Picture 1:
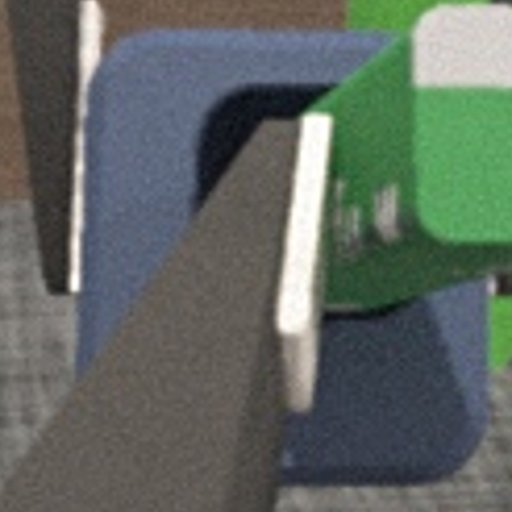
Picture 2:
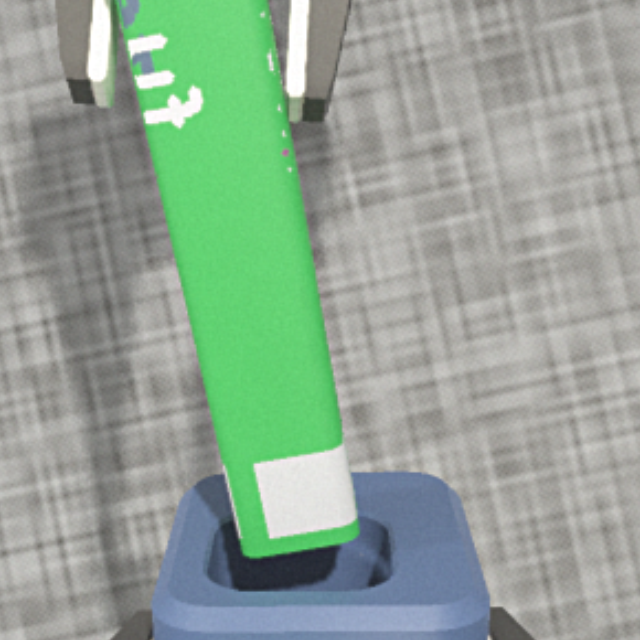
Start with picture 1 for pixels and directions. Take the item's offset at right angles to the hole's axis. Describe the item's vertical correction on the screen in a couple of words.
Move it up
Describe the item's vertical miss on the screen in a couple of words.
Too far down
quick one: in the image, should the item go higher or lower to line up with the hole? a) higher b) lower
a
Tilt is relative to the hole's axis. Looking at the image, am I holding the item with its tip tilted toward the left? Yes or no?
Yes
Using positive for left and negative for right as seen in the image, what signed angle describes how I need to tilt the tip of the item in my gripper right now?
-10°
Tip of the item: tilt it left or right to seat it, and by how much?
Right by 10°
